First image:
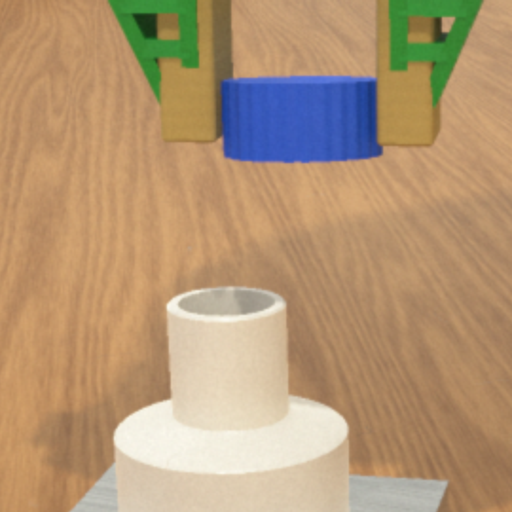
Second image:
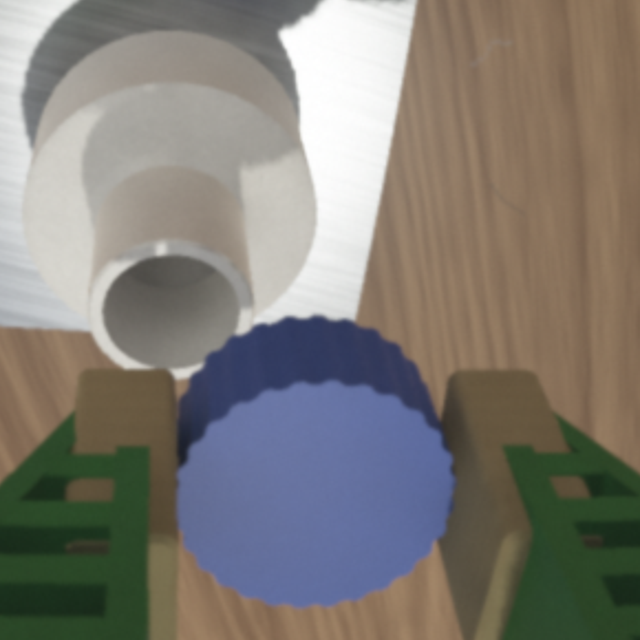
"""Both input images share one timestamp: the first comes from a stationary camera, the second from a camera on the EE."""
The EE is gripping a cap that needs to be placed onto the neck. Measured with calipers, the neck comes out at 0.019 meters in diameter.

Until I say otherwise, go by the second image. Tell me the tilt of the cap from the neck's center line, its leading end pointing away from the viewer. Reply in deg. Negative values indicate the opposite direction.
6

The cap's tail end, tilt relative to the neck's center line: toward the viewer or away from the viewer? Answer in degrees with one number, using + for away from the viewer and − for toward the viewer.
-6

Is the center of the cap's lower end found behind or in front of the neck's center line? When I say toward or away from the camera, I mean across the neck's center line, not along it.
in front

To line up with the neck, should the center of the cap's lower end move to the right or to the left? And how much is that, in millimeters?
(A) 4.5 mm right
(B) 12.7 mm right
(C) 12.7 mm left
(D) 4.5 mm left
C
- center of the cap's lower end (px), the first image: (303, 155)
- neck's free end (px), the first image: (226, 302)
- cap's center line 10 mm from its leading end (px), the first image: (301, 89)
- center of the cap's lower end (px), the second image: (304, 429)
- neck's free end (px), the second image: (171, 314)
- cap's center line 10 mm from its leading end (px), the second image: (314, 492)
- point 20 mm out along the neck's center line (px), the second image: (172, 427)
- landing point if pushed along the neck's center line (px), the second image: (283, 295)
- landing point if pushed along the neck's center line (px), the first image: (306, 300)
